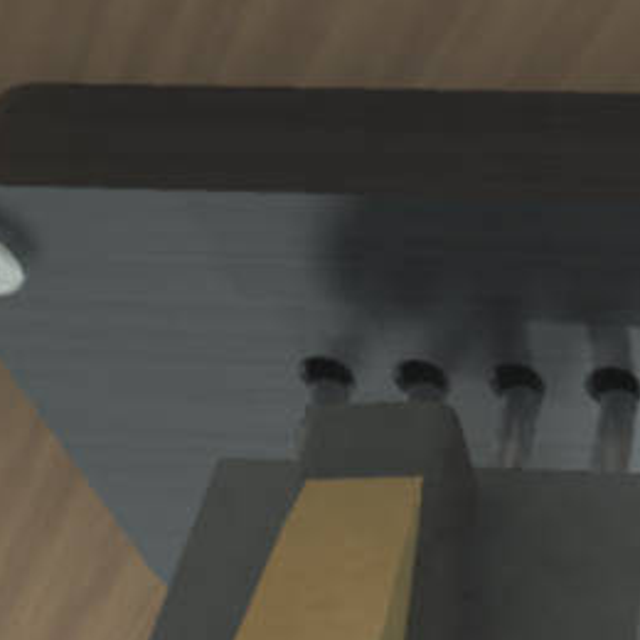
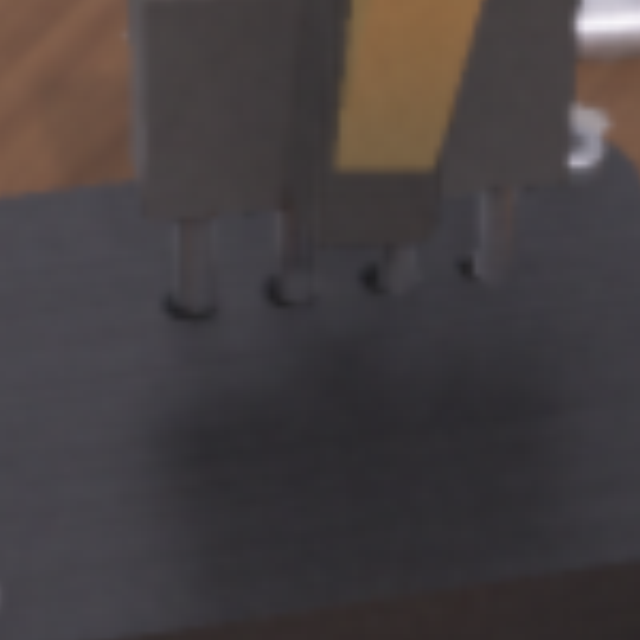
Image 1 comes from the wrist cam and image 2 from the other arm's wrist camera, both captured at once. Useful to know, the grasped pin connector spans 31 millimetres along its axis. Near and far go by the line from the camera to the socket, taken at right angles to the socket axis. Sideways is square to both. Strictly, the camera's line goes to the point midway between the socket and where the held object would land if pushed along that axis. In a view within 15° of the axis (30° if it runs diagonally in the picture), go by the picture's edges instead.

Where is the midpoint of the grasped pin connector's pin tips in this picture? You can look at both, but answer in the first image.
(474, 398)
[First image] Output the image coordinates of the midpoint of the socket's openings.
(469, 382)
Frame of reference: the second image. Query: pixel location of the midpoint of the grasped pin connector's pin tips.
(346, 286)
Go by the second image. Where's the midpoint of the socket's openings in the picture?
(339, 283)
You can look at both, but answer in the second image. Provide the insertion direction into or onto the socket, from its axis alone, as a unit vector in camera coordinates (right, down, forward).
[0.01, 0.86, 0.50]
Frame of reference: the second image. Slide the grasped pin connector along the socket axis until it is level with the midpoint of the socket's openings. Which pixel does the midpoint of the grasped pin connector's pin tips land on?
(346, 291)
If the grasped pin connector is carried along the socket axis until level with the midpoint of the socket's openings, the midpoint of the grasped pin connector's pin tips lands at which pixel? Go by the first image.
(475, 393)
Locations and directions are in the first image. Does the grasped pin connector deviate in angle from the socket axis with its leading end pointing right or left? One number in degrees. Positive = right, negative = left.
-2
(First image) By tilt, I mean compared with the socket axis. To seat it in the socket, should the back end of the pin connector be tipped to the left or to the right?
left
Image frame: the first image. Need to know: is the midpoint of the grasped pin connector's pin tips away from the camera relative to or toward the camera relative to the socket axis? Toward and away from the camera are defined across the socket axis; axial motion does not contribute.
Away
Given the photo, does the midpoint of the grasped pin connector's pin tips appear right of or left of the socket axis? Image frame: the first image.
Right
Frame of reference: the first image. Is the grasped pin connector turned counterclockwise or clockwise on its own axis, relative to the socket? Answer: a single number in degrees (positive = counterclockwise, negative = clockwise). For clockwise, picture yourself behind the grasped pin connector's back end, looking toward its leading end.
-2
